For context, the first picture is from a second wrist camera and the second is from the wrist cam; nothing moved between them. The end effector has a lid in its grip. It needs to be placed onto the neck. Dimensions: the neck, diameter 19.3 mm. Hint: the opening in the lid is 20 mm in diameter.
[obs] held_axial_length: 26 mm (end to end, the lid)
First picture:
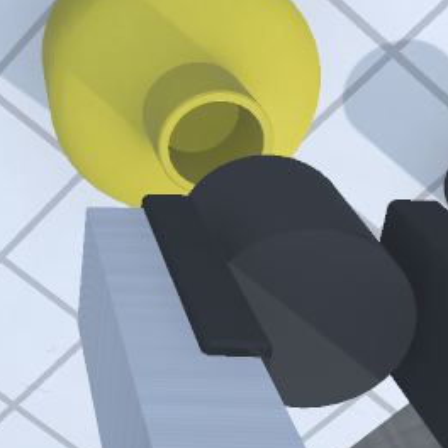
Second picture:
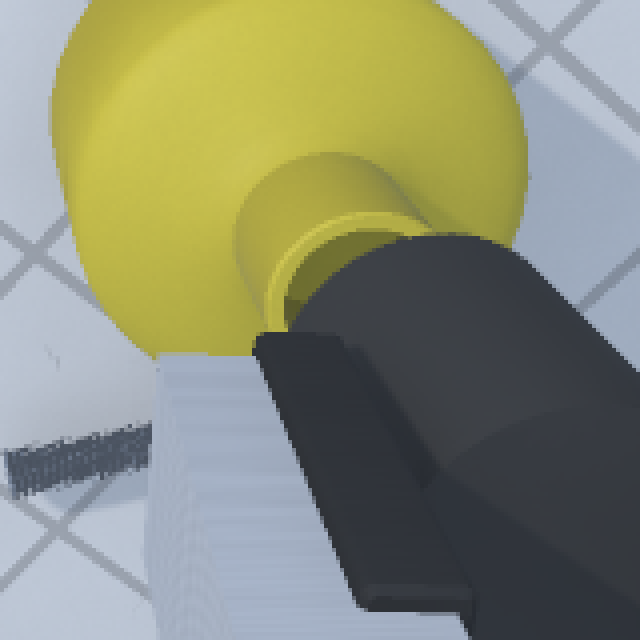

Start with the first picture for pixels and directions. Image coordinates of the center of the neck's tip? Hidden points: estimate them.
(215, 145)

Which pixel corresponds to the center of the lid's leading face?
(260, 230)

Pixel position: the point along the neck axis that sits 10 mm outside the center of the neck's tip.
(230, 168)

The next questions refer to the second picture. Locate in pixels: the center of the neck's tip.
(363, 302)

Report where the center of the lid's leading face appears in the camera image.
(417, 359)

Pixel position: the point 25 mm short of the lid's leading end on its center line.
(551, 540)

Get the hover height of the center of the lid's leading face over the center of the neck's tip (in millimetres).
21.8 mm

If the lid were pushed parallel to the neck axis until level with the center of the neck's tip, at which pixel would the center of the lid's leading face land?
(349, 255)

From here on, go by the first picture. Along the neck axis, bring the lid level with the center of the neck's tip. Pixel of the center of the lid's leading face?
(224, 172)

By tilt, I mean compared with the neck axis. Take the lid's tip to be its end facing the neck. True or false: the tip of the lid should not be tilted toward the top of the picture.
False

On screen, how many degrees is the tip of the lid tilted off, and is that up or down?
3°, down

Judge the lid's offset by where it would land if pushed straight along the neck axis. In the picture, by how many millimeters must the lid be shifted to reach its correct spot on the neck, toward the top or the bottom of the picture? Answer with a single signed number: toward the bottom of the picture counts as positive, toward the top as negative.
-5.0 mm

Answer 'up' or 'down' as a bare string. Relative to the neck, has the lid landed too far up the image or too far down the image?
down

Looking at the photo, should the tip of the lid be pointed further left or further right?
It should be pointed further left.

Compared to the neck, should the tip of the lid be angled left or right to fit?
Left.

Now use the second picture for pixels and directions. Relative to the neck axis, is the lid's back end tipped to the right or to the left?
right
